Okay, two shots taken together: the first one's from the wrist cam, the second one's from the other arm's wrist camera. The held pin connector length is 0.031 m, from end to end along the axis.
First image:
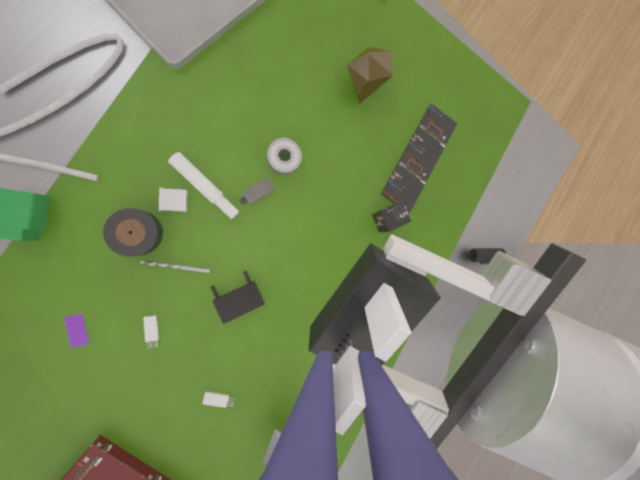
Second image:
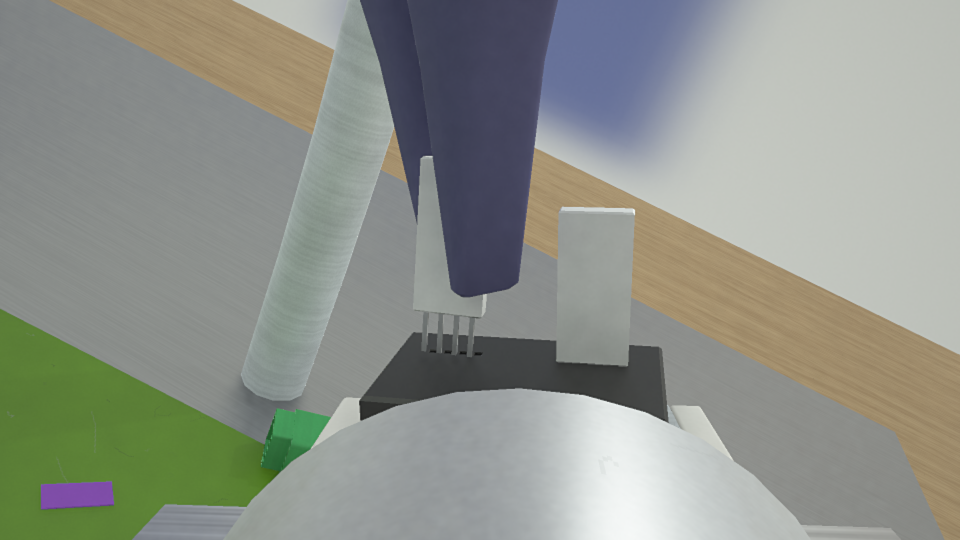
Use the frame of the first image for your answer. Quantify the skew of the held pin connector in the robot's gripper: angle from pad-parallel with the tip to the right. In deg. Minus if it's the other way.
+3
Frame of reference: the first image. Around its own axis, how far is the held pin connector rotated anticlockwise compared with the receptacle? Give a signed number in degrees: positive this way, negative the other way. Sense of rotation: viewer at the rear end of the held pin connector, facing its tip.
+1
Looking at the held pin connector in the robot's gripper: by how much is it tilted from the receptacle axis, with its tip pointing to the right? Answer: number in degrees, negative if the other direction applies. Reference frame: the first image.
+1
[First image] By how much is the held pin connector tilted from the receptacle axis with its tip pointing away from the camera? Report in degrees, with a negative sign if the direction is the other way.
+6
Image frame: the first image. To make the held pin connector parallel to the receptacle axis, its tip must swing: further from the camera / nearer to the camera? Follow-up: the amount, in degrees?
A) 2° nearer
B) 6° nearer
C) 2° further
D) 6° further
B
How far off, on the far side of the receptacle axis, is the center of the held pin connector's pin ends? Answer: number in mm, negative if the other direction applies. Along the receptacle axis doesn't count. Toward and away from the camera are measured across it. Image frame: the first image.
+1.9
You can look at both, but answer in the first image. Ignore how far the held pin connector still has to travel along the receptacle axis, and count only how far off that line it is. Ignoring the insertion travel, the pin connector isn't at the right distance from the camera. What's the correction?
Bring it closer to the camera.
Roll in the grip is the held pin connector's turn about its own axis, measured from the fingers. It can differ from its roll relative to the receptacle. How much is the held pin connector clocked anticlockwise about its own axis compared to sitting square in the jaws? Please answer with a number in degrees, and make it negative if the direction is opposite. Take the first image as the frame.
-31
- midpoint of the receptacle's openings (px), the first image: (342, 343)
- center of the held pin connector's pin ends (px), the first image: (344, 348)
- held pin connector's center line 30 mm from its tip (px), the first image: (348, 414)
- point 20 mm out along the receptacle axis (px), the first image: (345, 387)
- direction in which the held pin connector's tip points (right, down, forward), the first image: [0.05, -0.24, 0.97]
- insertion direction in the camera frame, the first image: [0.02, -0.33, 0.94]
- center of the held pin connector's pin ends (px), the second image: (446, 353)
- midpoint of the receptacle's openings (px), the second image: (455, 352)
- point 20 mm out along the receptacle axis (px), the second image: (452, 234)
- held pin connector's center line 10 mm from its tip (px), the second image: (450, 294)
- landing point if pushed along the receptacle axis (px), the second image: (446, 356)
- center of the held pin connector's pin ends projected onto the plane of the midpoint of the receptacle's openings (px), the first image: (344, 347)
